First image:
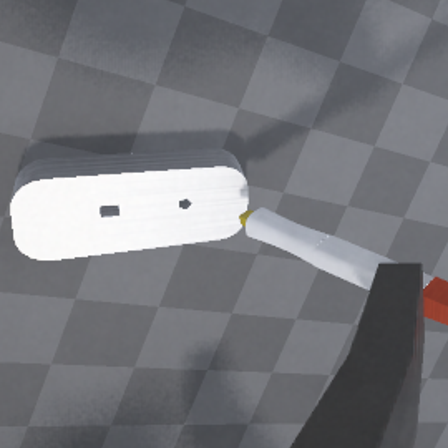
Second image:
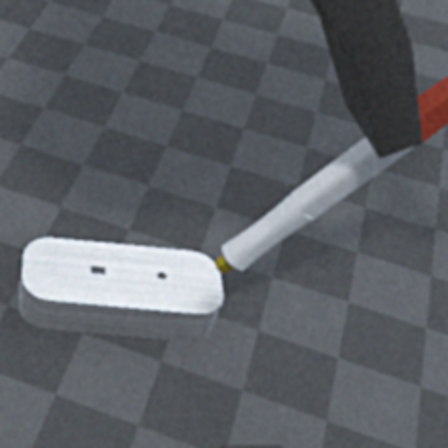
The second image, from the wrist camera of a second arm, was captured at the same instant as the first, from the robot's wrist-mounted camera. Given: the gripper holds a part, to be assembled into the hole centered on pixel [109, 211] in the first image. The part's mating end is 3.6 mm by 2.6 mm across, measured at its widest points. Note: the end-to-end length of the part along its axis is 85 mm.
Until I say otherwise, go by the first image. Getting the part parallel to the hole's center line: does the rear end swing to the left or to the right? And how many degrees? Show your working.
Tip at (242, 216)
50 mm back along its center line: (403, 284)
If it were straight, that would be at (291, 340)
The difference has a component of 129.4 px to the right
At about 4.77 px/mm, that's 129.4 / 4.77 = 27.1 mm
Its rear end leans asin(27.1 / 50) = 33° that way, so its tip points to the left
Answer: left, 33°
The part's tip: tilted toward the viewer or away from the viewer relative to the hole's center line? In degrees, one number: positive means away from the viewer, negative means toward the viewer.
-3
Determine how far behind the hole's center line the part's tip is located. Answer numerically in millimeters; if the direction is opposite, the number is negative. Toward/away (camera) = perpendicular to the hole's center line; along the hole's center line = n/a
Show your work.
The first image: tip at (242, 216), hole at (109, 211)
The second image: tip at (218, 268), hole at (98, 269)
Let g be the gap along the axis, d the offset away from the first image's camera, and s the offset to the right in the first image
s ≈ 29.3 mm
In the first image it looks 4.4 mm out along the axis: 0.48 g + 0.86 d - 0.15 s = 4.4
In the second image it looks 7.0 mm out along the axis: 0.69 g - 0.68 d + 0.25 s = 7.0
Solving: g = 6.2 mm, d = 6.8 mm
Answer: 6.8
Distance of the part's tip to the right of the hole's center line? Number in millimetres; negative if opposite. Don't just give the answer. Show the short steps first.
Tip at (242, 216), hole at (109, 211)
Gap along the axis ≈ 6.3 mm
Pushed straight in, it lands at (238, 204)
Its miss has a component of 126.5 px to the right
Scale that way ≈ 4.32 px/mm
Offset = 126.5 / 4.32 = 29.3 mm
Answer: 29.3
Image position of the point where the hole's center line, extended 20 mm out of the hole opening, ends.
(112, 255)
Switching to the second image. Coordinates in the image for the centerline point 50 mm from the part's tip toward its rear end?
(384, 145)
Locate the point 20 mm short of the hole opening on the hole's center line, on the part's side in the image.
(110, 214)
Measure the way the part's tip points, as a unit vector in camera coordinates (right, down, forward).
[-0.61, 0.55, 0.57]
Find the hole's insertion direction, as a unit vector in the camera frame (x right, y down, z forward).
[-0.08, 0.68, 0.73]
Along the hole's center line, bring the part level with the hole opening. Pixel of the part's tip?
(212, 285)
